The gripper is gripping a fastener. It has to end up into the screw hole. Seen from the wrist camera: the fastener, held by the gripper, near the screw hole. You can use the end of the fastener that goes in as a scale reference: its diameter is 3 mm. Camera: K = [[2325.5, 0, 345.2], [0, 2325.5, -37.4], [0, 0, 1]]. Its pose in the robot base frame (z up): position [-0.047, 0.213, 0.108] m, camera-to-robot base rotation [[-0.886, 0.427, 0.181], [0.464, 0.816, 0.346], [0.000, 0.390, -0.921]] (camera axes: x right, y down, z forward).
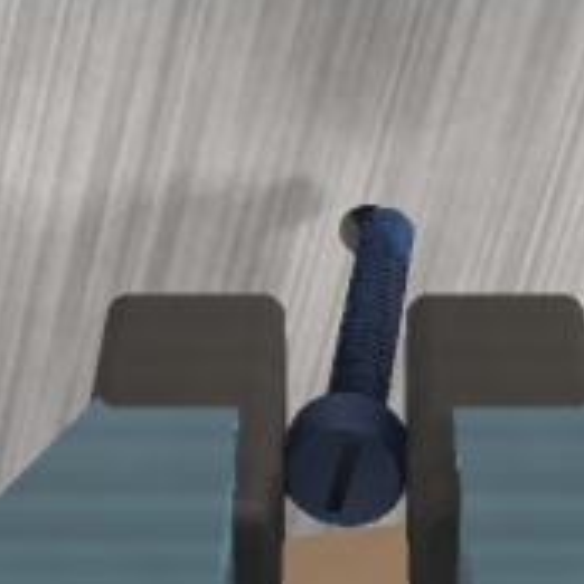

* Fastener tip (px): (387, 229)
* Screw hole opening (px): (368, 230)
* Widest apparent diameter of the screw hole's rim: 58 px
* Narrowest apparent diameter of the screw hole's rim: 51 px
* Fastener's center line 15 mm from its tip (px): (360, 379)
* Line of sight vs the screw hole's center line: 29.5 deg
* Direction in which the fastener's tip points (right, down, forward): [0.10, -0.37, 0.92]
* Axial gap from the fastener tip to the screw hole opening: 7 mm
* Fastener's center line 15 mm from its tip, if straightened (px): (392, 384)
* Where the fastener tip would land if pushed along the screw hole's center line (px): (385, 165)
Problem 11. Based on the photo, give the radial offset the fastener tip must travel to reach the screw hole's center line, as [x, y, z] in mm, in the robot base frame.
[2.8, 3.3, 0.0]
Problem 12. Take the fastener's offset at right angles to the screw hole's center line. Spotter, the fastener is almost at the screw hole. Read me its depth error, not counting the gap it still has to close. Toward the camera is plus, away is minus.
+4 mm
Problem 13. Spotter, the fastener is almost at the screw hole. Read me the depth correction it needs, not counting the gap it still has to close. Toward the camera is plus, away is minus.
-4 mm
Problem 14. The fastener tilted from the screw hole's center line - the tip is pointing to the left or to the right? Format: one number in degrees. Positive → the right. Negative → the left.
5.9
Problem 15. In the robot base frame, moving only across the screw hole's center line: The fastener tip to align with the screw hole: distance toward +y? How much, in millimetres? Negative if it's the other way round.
3
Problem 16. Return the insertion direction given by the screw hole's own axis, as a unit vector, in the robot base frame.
[0.00, 0.00, -1.00]
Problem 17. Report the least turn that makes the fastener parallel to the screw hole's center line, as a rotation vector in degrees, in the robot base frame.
[-4, -5, 0]
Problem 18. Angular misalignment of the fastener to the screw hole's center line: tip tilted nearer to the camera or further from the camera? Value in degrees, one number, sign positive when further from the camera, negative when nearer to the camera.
1.2
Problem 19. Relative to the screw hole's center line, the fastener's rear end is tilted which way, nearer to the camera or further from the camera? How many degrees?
1.2 deg nearer
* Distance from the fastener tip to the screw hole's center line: 4 mm
